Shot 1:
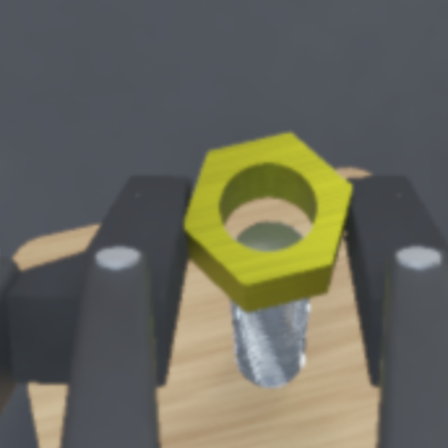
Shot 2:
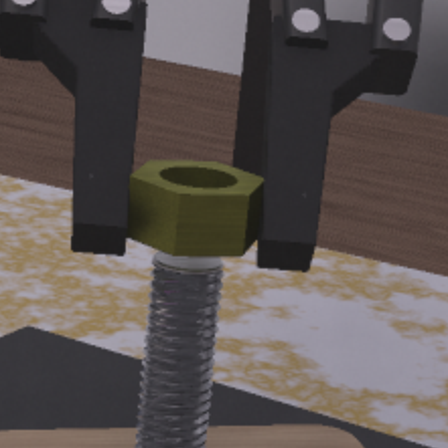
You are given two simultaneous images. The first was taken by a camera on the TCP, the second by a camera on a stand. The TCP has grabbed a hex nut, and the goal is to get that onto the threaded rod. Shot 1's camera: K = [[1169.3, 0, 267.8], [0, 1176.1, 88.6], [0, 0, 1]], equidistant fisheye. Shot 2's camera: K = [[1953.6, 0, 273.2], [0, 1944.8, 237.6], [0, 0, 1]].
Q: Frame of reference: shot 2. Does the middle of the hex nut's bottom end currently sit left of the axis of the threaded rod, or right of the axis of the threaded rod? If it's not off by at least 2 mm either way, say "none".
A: none

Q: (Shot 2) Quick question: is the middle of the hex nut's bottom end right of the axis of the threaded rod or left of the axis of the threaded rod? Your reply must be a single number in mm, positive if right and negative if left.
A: 0

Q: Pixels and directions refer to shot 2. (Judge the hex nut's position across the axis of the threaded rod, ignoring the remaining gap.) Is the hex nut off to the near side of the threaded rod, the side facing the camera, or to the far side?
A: near
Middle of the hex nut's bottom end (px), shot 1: (268, 240)
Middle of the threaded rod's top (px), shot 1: (270, 257)
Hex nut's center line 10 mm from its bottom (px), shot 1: (268, 207)
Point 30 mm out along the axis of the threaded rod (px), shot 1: (270, 151)
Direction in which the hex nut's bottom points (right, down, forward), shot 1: [0.00, 0.53, 0.85]
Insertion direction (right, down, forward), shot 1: [0.00, 0.53, 0.85]
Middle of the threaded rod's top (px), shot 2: (188, 258)
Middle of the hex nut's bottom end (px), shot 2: (192, 238)
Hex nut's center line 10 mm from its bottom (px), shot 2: (198, 178)
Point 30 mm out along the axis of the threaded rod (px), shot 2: (206, 76)
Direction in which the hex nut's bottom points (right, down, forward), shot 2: [-0.11, 0.95, 0.29]
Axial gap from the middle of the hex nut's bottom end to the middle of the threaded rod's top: 4 mm
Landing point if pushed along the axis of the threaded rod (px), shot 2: (190, 260)
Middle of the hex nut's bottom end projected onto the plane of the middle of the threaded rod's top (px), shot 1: (268, 251)
